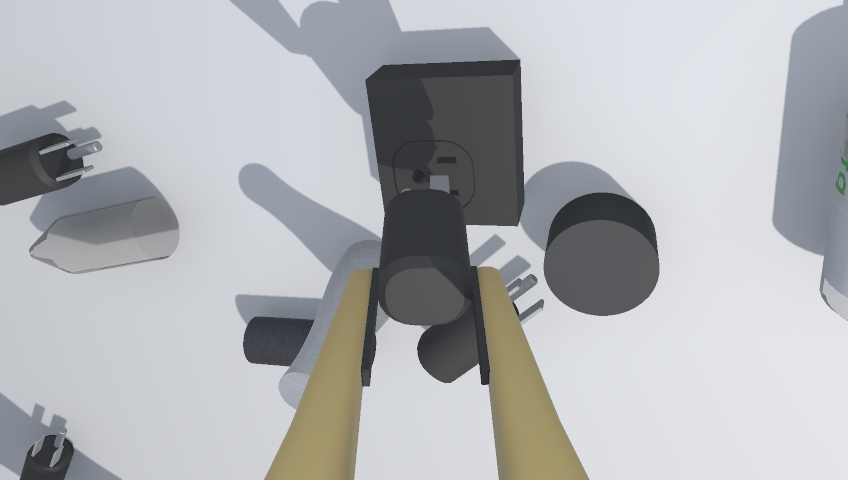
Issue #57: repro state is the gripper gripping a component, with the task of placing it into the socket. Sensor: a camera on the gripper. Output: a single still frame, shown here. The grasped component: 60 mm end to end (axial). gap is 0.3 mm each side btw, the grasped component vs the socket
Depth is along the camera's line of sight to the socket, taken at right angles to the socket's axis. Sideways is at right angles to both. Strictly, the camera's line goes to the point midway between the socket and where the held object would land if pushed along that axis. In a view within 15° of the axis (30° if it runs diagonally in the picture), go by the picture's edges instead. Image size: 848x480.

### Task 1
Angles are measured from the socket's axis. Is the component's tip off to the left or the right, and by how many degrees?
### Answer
The left, 14°

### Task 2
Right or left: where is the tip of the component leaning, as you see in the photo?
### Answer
left

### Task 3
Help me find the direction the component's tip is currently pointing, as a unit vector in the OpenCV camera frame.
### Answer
[-0.01, -0.53, 0.85]

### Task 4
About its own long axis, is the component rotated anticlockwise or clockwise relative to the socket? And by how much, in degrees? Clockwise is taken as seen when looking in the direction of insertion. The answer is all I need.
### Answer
Clockwise, 5°

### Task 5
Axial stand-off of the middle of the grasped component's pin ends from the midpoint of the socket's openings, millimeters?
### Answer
13 mm

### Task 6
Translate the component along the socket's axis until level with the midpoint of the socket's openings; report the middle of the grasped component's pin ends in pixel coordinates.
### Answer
x=433, y=179

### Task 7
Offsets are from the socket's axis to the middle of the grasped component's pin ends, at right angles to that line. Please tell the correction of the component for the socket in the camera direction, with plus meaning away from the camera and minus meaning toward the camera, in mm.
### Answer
-1 mm

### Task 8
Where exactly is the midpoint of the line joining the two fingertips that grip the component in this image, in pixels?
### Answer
x=424, y=273

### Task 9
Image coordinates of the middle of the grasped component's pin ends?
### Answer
x=424, y=193

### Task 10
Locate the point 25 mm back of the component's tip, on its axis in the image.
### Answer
x=424, y=230

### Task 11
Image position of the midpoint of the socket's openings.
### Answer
x=433, y=176
